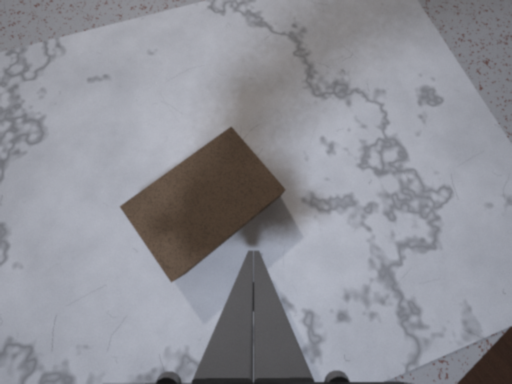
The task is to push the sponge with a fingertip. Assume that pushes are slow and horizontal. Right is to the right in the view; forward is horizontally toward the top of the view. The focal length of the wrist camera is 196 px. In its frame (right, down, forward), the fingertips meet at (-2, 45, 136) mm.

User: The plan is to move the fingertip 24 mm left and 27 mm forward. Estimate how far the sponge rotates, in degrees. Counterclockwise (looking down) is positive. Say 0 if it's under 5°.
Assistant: 0

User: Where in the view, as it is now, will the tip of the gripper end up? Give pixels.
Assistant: (221, 216)

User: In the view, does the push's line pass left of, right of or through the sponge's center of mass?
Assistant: Through it
